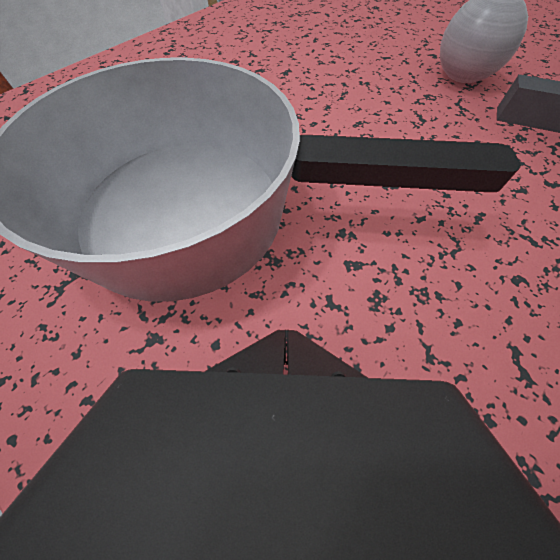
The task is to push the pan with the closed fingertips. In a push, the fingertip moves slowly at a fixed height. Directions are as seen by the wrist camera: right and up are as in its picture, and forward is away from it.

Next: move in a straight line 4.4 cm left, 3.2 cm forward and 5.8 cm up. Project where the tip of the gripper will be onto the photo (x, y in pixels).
(214, 231)

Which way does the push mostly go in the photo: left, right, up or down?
up

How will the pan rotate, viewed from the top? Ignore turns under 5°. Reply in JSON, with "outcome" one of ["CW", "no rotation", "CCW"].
{"outcome": "no rotation"}
